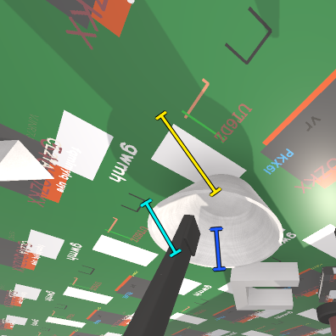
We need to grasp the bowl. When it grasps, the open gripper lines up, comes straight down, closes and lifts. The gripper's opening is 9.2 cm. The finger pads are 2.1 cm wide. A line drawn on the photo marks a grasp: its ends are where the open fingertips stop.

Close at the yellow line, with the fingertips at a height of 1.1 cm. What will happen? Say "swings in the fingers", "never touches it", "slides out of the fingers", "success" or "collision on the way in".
swings in the fingers
